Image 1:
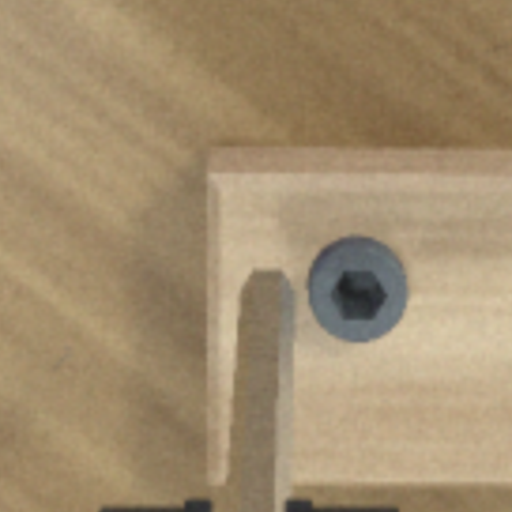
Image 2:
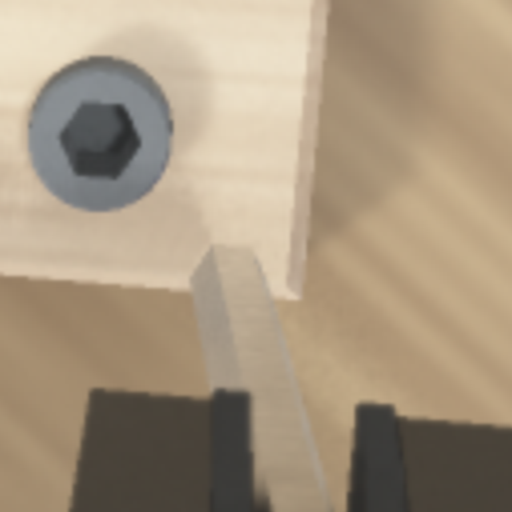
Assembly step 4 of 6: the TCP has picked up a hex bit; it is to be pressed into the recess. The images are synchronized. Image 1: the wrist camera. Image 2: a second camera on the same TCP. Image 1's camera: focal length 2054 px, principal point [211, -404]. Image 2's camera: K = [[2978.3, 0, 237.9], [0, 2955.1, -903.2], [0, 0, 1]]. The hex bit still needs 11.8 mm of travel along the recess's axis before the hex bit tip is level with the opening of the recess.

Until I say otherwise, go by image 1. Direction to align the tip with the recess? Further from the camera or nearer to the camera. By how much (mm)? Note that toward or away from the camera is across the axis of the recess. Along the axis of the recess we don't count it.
further, 6.2 mm
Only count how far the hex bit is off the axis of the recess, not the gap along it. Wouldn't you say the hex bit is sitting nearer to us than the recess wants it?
Yes
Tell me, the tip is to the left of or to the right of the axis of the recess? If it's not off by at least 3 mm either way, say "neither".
left
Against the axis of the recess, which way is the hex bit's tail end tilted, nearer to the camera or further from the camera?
further
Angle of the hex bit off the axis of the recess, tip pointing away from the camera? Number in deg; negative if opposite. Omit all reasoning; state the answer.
-5
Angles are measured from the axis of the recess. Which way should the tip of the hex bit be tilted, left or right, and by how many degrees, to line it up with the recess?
Left, 2 degrees
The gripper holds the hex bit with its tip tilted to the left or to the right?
The tip is tilted to the right.
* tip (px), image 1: [267, 289]
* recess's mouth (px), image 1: [358, 295]
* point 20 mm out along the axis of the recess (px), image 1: [368, 379]
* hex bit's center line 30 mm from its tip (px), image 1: [260, 455]
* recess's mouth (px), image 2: [100, 140]
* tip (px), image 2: [228, 280]
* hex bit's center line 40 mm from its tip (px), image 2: [270, 454]
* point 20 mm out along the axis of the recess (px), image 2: [94, 224]
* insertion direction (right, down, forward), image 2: [-0.03, 0.07, 1.00]
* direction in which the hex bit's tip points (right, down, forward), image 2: [-0.06, 0.15, 0.99]
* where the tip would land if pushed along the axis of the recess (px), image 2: [224, 227]
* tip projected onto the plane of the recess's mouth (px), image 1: [267, 244]
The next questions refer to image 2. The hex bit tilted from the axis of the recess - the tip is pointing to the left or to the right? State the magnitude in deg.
left, 2°
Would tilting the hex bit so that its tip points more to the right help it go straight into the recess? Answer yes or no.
yes
